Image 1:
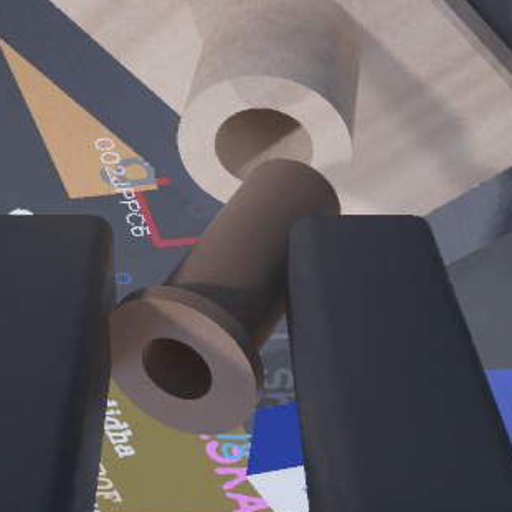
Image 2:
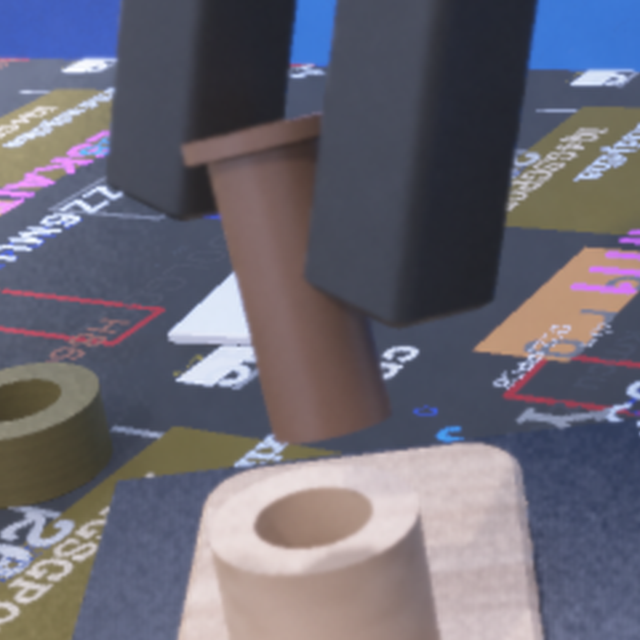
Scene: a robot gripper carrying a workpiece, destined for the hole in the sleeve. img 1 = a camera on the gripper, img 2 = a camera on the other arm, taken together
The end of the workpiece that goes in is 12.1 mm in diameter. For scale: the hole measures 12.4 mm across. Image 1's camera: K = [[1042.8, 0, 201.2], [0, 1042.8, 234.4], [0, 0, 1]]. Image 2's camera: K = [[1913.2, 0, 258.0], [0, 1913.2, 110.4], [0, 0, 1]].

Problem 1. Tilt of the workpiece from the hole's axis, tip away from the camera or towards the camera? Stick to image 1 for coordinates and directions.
Away
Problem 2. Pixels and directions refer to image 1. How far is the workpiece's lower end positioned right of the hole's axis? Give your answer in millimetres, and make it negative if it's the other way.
4.4
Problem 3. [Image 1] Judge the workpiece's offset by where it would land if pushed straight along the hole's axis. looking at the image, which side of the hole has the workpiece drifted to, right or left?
right
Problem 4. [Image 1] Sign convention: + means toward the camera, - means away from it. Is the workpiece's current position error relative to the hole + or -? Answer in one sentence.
The error is +.
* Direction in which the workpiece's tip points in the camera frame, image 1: [0.42, -0.53, 0.74]
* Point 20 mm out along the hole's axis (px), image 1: [242, 260]
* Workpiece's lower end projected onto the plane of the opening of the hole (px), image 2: [350, 525]
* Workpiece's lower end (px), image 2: [333, 426]
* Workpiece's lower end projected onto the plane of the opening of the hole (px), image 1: [300, 145]
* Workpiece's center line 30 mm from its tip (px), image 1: [179, 365]
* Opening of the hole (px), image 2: [313, 517]
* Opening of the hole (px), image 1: [263, 148]
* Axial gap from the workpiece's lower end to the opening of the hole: 11.1 mm
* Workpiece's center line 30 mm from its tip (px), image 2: [262, 132]
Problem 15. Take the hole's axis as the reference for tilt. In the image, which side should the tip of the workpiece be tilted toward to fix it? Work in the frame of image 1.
Left
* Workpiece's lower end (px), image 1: [291, 204]
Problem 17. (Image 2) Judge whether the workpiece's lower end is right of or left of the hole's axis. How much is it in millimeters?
Right, 3.6 mm
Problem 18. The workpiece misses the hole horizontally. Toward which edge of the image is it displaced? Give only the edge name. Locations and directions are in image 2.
right
